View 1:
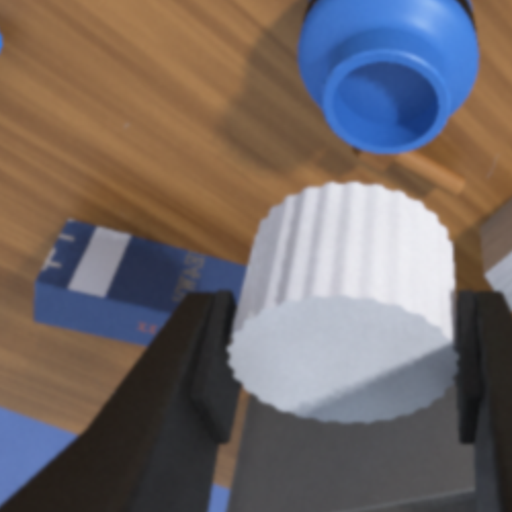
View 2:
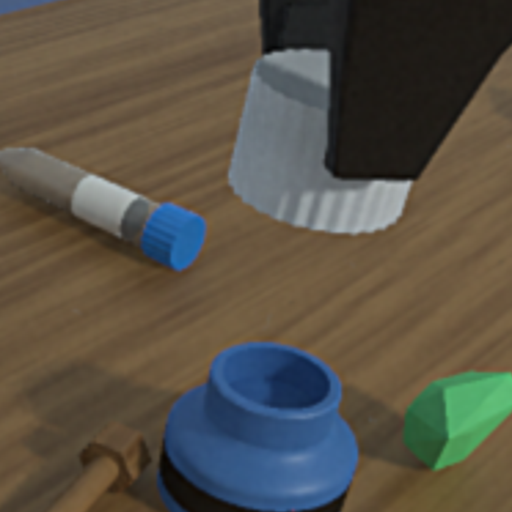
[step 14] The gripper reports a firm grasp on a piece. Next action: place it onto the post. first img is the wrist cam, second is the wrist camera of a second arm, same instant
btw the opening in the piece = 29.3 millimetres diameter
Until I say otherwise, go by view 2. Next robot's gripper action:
Swing the piece's tail end 2.3 deg left, pivoting on its leading end. Shift the piece 2 mm right and 4 mm to the near side. Then slide it straight on.
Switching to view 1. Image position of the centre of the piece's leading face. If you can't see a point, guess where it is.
(354, 255)
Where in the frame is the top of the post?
(385, 107)
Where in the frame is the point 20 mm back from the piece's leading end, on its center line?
(345, 355)
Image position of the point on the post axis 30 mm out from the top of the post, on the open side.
(380, 205)
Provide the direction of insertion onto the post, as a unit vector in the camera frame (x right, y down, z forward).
[0.01, -0.71, 0.71]
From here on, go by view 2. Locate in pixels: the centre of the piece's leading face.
(313, 191)
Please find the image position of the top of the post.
(276, 377)
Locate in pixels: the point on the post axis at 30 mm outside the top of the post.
(306, 254)
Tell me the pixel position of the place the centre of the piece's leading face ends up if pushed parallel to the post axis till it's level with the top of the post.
(271, 366)
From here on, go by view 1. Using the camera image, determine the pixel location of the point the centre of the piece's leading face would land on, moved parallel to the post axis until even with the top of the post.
(367, 107)
